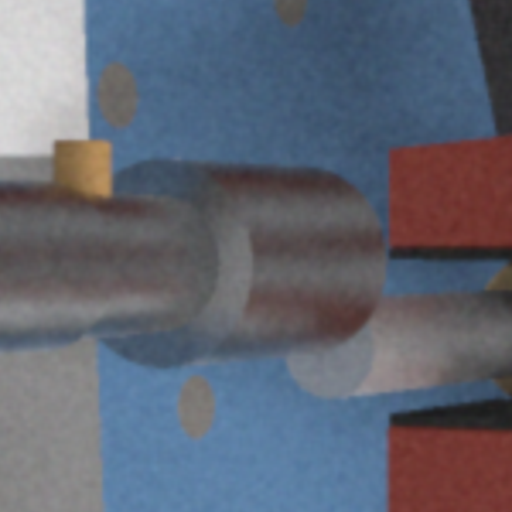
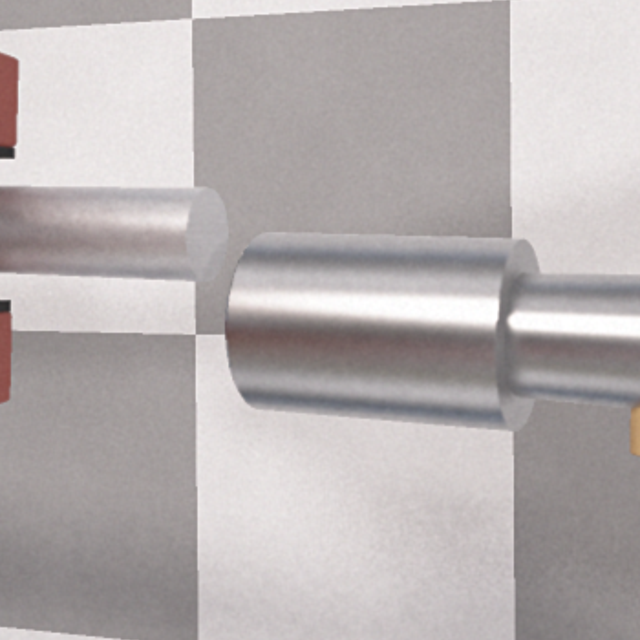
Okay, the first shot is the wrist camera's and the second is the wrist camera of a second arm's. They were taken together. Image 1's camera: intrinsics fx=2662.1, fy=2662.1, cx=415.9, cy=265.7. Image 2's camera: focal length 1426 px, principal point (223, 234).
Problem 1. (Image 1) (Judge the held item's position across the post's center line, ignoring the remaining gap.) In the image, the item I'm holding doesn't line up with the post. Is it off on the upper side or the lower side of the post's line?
upper
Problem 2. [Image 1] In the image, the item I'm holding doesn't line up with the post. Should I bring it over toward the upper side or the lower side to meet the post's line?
lower
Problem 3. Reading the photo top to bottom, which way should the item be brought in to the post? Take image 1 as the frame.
Toward the bottom
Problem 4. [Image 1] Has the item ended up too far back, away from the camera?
No
